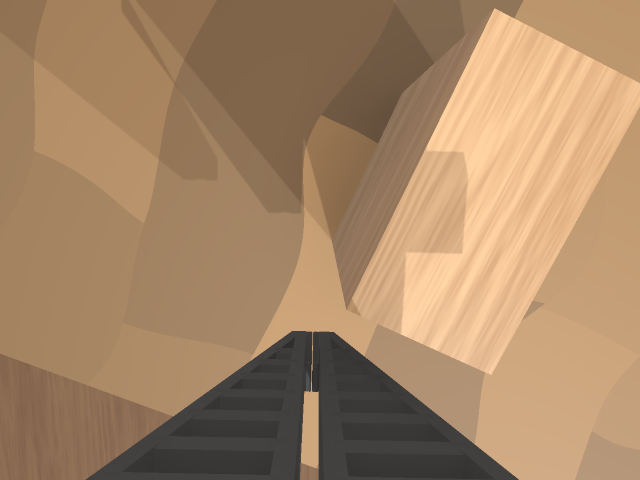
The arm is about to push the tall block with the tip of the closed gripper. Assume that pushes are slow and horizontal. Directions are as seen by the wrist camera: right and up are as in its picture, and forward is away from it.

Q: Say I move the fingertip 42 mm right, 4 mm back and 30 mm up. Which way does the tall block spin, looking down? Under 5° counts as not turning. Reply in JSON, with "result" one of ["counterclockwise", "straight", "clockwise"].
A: {"result": "counterclockwise"}

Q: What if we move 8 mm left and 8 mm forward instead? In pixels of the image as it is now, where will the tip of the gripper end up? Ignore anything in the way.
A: [288, 338]

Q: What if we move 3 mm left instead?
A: [303, 344]

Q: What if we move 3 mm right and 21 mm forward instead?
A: [321, 330]

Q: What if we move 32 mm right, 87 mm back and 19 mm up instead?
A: [551, 350]
